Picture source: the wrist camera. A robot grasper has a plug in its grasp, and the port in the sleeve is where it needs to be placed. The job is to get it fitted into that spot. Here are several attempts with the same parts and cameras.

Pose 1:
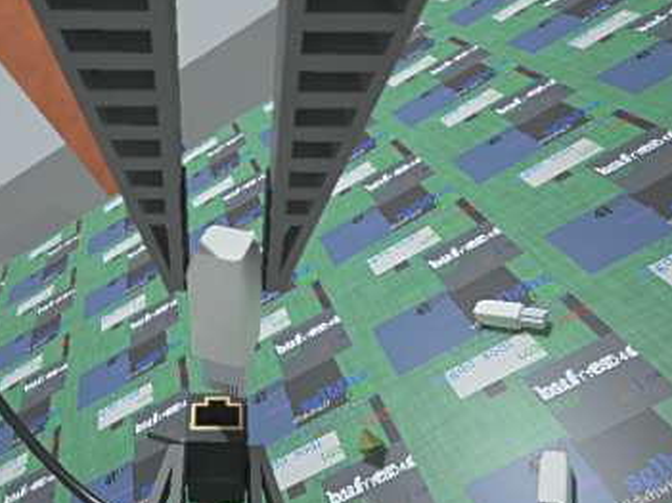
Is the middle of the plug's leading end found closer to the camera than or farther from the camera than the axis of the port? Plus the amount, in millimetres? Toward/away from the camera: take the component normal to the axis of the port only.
farther, 4.2 mm

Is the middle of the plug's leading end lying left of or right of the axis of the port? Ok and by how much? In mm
right, 2.9 mm

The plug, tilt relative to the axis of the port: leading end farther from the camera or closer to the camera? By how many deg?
farther, 1.4°

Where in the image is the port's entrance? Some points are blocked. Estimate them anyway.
(216,416)

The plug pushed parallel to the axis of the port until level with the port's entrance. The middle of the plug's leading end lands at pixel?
(228,403)

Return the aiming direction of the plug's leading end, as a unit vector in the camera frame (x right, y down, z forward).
[0.02, 0.80, 0.61]

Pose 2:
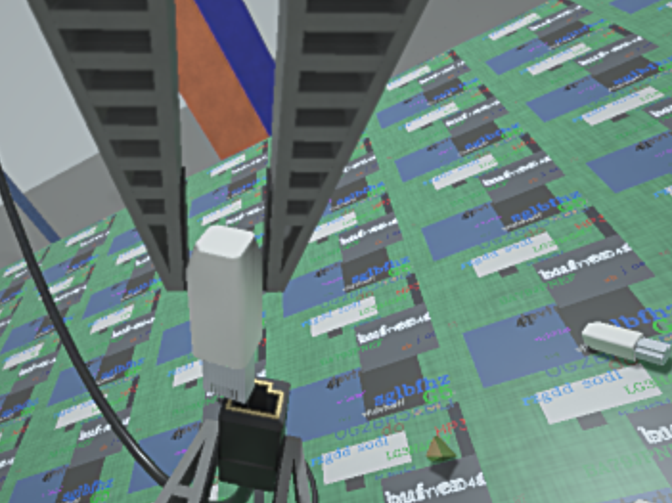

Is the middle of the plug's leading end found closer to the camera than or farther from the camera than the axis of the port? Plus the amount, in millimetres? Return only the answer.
farther, 2.9 mm

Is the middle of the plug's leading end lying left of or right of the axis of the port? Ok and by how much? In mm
left, 6.8 mm

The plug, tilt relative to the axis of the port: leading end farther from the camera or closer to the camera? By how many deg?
closer, 4.1°

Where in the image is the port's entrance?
(255,400)

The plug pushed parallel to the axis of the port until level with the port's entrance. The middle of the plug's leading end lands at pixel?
(229,389)

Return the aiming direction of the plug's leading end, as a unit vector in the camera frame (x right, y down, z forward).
[0.02, 0.82, 0.57]

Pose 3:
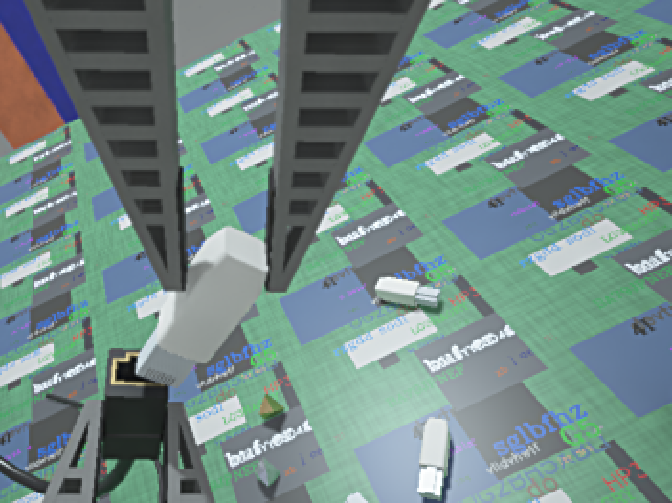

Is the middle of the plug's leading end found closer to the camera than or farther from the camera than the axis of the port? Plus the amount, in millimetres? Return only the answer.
closer, 1.1 mm

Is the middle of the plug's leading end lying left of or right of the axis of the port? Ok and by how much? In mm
right, 4.9 mm

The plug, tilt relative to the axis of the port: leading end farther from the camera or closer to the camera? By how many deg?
closer, 0.3°

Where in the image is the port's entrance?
(138,372)

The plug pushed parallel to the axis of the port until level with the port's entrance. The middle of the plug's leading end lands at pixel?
(156,377)

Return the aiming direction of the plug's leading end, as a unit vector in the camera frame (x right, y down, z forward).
[-0.48, 0.69, 0.53]

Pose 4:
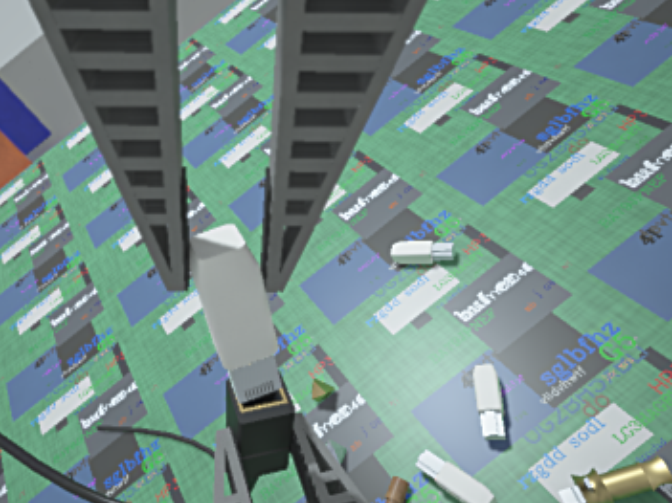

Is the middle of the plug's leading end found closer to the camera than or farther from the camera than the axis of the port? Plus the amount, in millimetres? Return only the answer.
closer, 7.1 mm

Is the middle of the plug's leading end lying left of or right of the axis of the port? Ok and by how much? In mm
left, 1.0 mm

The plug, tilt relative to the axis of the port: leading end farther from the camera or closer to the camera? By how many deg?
closer, 3.9°

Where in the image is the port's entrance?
(260,395)

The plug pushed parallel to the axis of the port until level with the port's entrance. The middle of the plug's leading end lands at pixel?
(255,416)

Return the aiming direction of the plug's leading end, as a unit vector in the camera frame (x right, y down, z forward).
[0.21, 0.81, 0.54]

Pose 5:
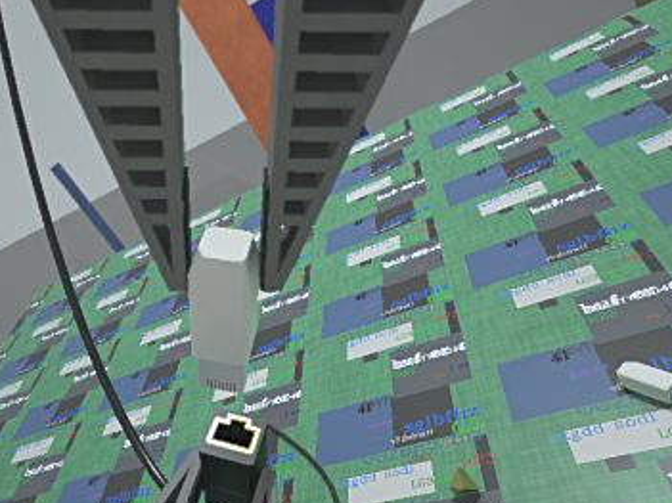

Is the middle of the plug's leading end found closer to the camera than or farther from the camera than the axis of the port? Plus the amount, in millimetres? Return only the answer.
farther, 0.3 mm

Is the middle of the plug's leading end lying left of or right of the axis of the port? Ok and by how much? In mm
left, 1.6 mm

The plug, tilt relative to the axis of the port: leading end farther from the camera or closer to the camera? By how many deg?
farther, 1.1°

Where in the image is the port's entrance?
(233,435)

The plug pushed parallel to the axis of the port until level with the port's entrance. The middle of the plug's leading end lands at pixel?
(227,434)

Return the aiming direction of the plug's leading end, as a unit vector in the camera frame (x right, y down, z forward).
[-0.01, 0.78, 0.63]

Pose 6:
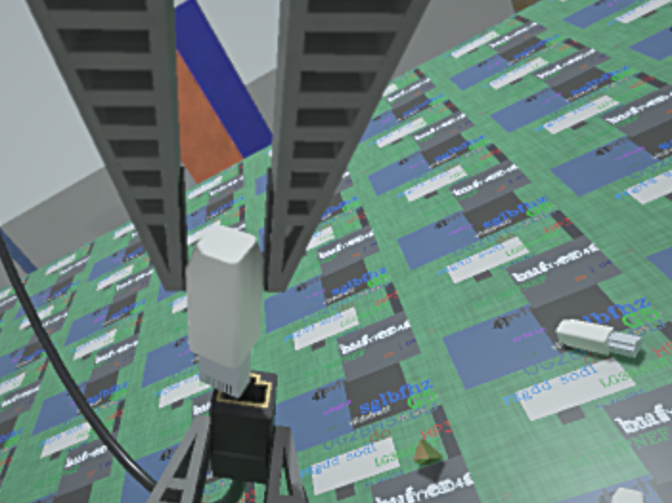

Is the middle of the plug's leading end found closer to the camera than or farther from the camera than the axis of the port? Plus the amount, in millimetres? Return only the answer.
farther, 1.5 mm

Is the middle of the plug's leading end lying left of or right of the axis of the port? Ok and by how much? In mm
left, 5.2 mm

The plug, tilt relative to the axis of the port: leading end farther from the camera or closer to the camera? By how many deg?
farther, 2.5°

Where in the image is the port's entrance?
(244,391)

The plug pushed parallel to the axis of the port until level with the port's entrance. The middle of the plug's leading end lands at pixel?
(224,387)

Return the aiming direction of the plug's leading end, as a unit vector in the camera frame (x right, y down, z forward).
[-0.01, 0.78, 0.63]

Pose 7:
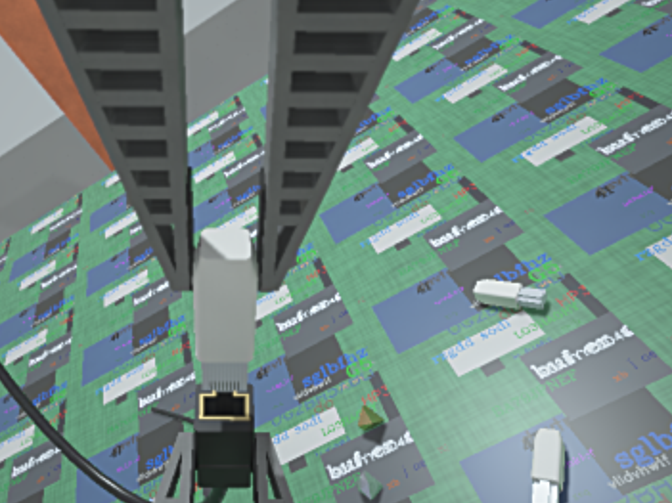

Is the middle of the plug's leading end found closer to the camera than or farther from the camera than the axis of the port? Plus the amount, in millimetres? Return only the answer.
0.0 mm

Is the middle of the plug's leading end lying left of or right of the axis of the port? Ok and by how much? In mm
0.0 mm

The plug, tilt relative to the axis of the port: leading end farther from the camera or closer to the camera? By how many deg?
0.0°

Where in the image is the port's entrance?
(224,406)

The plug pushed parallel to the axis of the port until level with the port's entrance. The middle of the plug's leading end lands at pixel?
(224,406)

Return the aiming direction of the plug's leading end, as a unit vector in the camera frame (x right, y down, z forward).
[-0.01, 0.78, 0.63]

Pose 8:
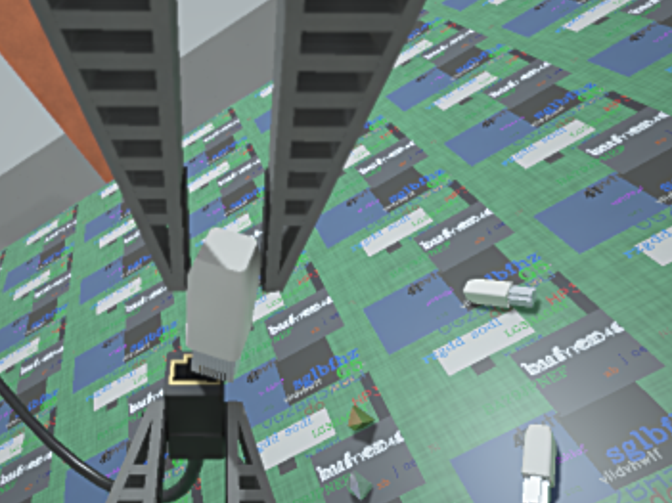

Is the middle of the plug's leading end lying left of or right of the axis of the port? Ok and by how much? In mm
right, 5.6 mm

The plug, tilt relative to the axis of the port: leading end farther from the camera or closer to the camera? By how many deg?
farther, 9.7°

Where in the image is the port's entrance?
(195,372)

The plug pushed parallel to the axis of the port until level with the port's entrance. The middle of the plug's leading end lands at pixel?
(215,371)

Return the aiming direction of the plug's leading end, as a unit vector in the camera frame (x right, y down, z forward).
[-0.07, 0.69, 0.72]
